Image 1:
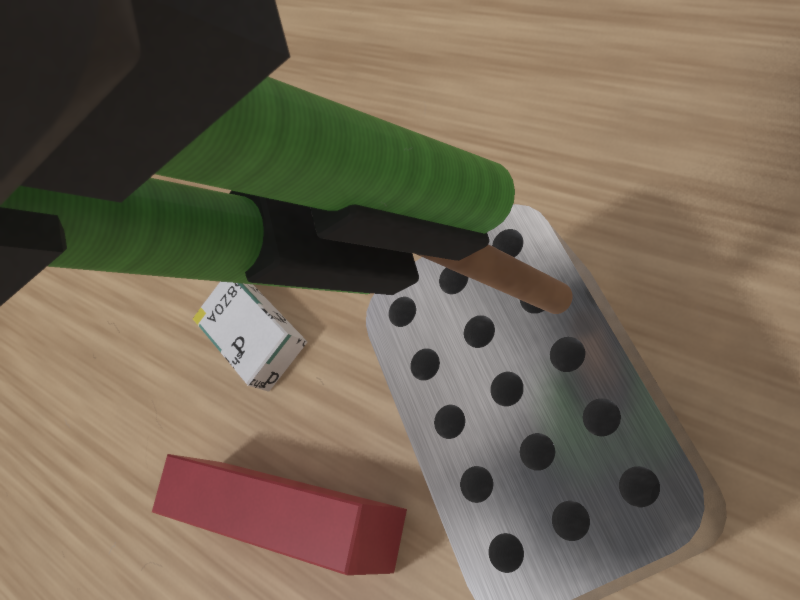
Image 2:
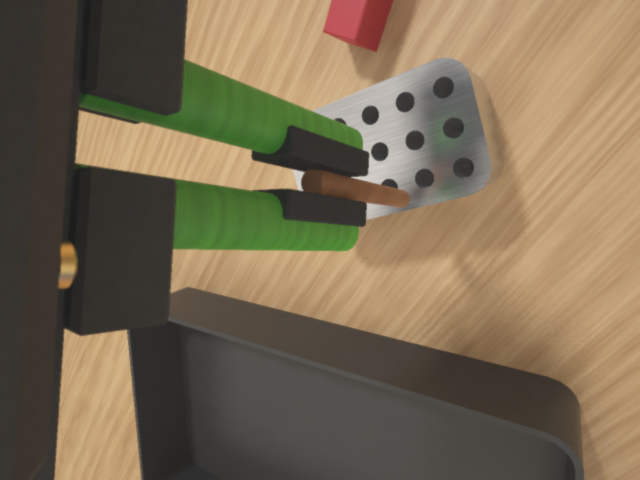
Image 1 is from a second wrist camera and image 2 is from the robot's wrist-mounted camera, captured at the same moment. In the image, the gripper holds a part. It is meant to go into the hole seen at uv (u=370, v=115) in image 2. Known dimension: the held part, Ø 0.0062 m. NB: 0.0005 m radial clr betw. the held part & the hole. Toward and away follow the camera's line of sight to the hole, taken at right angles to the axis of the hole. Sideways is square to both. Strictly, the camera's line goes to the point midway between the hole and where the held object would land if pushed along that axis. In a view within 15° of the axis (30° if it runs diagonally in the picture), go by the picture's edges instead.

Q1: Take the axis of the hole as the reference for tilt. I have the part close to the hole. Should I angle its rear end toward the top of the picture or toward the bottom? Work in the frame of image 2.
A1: Bottom

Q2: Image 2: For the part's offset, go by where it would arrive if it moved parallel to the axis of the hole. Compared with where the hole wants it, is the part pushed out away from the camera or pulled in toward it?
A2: Pulled in

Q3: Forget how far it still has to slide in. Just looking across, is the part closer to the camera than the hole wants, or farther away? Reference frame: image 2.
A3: closer

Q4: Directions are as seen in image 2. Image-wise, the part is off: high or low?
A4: Low
